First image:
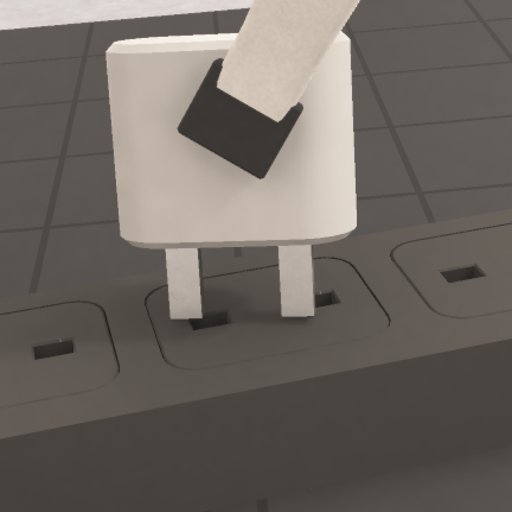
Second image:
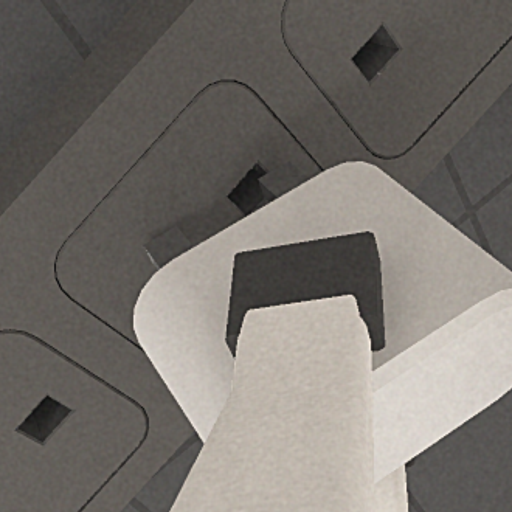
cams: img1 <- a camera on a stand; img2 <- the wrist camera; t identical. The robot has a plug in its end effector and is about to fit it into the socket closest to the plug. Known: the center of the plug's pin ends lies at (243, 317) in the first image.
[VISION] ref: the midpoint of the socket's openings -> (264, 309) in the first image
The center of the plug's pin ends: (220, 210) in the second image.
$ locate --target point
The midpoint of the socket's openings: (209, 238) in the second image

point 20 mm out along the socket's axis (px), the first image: (256, 218)
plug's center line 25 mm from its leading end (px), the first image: (235, 192)
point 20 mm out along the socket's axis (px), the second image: (254, 281)
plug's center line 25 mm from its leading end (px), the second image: (293, 289)
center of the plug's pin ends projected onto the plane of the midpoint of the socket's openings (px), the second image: (219, 209)
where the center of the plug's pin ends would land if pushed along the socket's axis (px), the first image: (243, 319)
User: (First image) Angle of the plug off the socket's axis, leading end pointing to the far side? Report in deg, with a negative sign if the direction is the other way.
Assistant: -13
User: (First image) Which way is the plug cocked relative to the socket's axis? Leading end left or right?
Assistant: left
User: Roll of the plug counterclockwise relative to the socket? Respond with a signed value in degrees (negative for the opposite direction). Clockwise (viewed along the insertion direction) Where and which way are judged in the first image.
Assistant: -19
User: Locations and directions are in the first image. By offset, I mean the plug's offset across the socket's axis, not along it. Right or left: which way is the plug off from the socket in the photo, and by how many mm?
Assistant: Left, 4.2 mm
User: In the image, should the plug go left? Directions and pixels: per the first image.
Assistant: No
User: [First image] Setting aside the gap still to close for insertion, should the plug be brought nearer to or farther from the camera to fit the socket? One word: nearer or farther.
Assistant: farther
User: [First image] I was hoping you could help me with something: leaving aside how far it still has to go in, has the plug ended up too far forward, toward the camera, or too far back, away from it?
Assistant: forward
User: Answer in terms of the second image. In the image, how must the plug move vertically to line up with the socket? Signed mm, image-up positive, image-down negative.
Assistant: -4.9 mm
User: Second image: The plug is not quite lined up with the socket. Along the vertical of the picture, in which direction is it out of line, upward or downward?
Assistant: Upward
